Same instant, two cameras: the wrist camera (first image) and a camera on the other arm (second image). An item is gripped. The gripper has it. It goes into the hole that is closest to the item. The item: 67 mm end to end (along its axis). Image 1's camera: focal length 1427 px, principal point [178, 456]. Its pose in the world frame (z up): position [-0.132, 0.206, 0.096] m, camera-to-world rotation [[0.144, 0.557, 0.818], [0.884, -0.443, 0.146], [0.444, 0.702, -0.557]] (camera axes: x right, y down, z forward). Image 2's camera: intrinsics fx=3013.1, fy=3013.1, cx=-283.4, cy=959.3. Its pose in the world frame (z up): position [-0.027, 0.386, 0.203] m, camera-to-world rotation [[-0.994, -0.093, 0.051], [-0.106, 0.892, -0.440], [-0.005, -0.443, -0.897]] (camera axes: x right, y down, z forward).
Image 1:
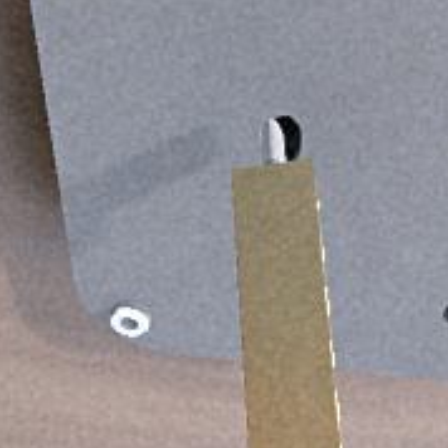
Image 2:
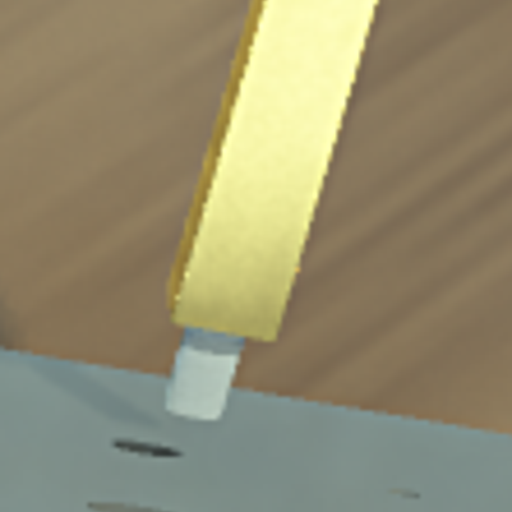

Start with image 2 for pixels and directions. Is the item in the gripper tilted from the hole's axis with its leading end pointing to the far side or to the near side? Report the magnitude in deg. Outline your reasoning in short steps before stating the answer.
If it were straight, the item would be seen about 74° from end-on
It's seen about 63° from end-on
Its tail end leans 74 - 63 = 11° to the near side, so its leading end points to the far side
Answer: 11 deg to the far side
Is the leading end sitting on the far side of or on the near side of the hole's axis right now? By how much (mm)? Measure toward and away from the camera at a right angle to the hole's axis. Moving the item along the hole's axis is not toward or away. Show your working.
Image 2: leading end at [191, 411], hole at [147, 449]
Image 1: leading end at [272, 139], hole at [285, 140]
Let g be the gap along the axis, d the offset away from image 2's camera, and s the offset to the right in image 2
s ≈ 2.8 mm
In image 2 it looks 3.4 mm out along the axis: 0.96 g + 0.29 d = 3.4
In image 1 it looks -1.1 mm across the axis (right is positive): -0.99 d - 0.13 s = -1.1
Solving: g = 3.3 mm, d = 0.7 mm
Answer: 0.7 mm to the far side
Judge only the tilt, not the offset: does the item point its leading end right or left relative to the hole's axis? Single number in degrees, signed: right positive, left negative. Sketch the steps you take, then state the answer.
Leading end at [191, 411]
30 mm back along its center line: [301, 39]
If it were straight, that would be at [271, 13]
The difference has a component of 33.8 px right
At about 14.08 px/mm, that's 33.8 / 14.08 = 2.4 mm
Its tail end leans asin(2.4 / 30) = 5° that way, so its leading end points left
Answer: -5
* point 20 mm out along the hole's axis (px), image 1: [251, 309]
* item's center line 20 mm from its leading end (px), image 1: [285, 301]
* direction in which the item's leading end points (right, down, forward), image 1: [0.00, -0.75, 0.66]
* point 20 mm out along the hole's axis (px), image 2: [197, 191]
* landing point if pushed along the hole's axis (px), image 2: [183, 452]
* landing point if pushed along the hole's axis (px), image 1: [277, 114]
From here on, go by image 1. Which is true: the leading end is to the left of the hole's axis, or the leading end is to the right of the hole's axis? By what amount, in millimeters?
1.1 mm left
